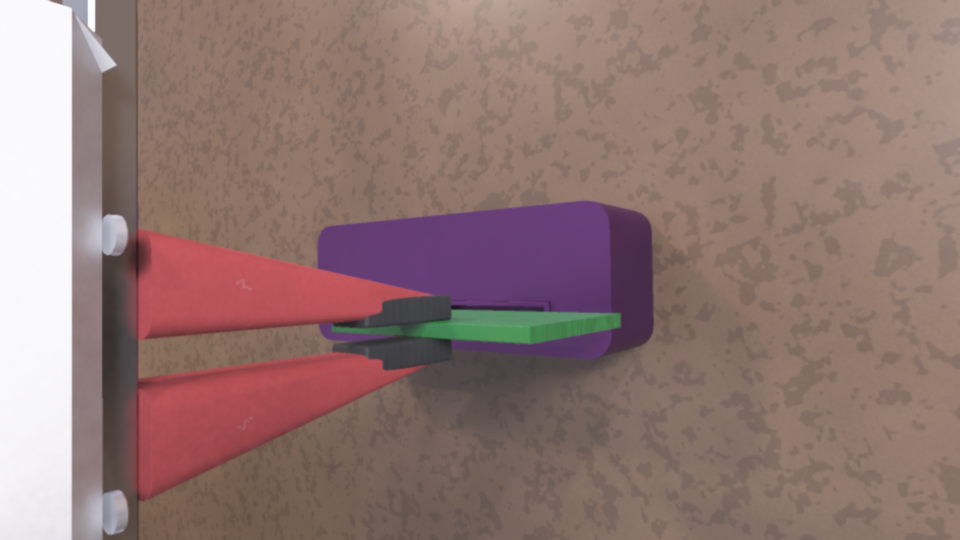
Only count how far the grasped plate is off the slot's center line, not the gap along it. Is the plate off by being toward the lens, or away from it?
Toward the lens, 31.5 mm.
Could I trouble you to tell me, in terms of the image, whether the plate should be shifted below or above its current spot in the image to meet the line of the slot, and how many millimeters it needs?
Above, 3.3 mm
